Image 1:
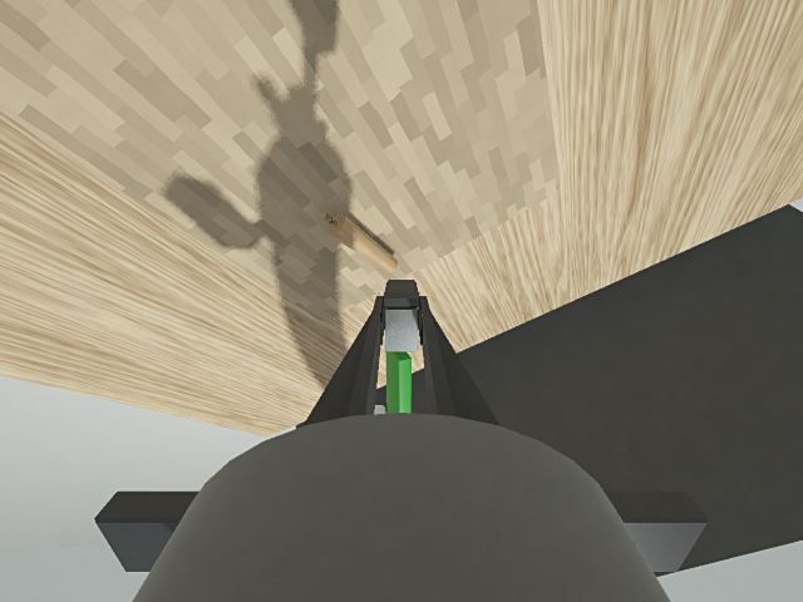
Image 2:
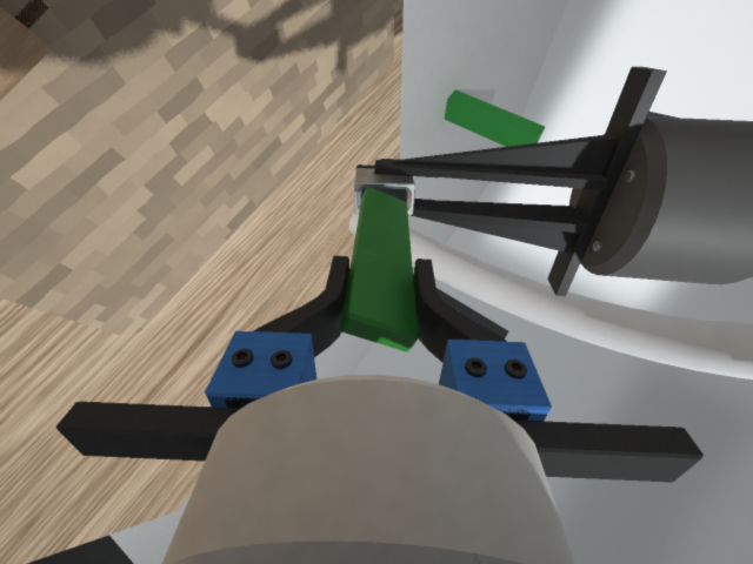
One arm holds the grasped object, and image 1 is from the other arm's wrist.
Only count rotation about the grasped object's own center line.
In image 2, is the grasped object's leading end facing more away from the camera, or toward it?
Away

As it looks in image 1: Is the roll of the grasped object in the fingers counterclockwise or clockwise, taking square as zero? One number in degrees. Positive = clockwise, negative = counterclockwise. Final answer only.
-21.2
